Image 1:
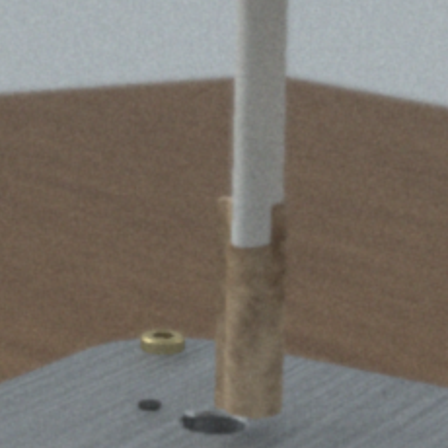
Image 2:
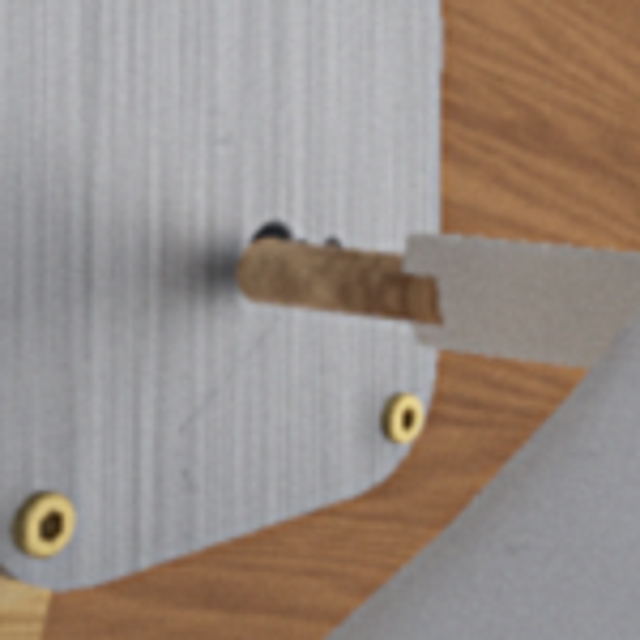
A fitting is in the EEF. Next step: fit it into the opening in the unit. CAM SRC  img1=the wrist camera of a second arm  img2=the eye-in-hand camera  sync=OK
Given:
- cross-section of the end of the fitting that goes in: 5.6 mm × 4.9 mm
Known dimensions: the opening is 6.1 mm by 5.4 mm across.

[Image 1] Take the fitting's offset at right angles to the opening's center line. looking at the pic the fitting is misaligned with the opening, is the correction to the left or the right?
to the left
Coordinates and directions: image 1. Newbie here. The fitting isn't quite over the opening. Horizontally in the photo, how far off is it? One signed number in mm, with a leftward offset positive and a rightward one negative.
-3.2 mm
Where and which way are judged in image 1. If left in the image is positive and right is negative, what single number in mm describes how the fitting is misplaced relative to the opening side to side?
-3.2 mm
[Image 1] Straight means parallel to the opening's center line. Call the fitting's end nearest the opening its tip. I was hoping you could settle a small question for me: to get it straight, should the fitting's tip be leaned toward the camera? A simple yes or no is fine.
No
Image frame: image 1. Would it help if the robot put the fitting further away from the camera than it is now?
Yes
